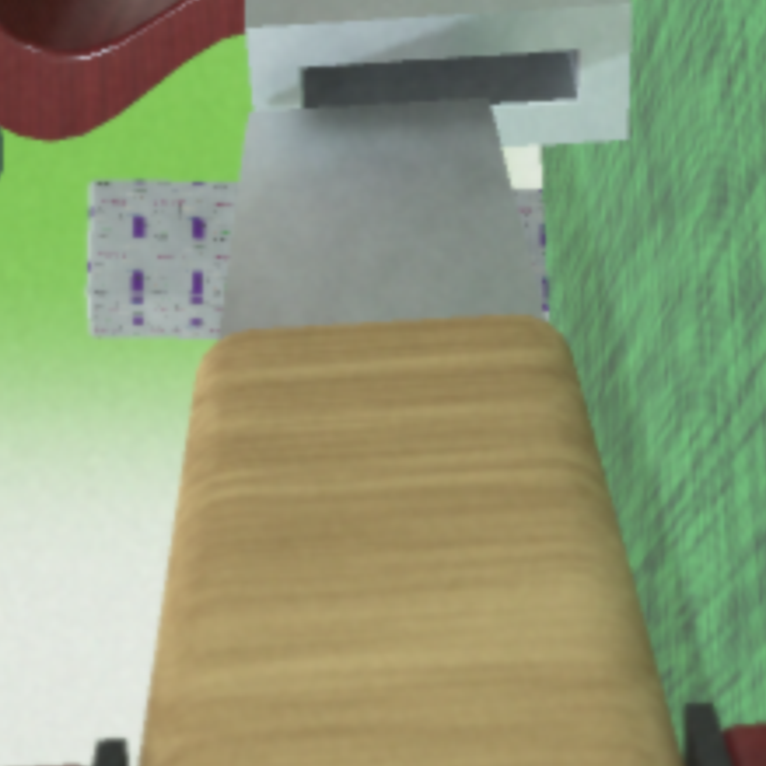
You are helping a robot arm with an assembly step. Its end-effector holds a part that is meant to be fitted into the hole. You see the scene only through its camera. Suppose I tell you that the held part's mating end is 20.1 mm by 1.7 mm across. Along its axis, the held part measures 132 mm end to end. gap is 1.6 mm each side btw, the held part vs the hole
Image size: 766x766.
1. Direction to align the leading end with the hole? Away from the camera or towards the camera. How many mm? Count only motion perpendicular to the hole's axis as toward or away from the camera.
0 mm
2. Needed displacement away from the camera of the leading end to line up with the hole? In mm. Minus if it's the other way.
0
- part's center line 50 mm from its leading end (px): (381, 321)
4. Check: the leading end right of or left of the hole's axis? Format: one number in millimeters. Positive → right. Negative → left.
-6
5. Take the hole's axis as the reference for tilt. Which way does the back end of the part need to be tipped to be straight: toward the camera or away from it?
The back end needs to be tipped away from the camera.
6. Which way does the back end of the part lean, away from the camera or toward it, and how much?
Toward the camera, 18 degrees.
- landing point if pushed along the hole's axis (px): (367, 95)
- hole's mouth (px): (441, 85)
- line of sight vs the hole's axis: 33°
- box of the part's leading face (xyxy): [249, 97, 488, 121]
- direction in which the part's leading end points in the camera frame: [-0.03, -0.35, 0.94]
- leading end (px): (369, 109)
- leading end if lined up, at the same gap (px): (443, 99)
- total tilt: 18°
